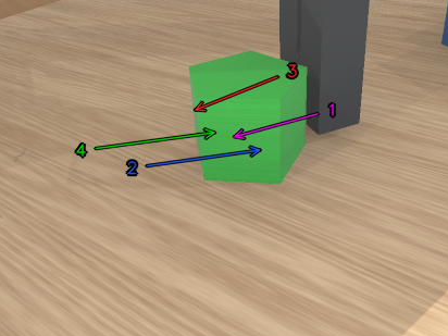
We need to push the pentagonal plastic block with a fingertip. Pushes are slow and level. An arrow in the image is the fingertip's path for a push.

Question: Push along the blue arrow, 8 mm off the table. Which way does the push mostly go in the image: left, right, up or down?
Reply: right

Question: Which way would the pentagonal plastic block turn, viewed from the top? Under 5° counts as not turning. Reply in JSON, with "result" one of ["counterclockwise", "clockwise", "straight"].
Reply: {"result": "counterclockwise"}
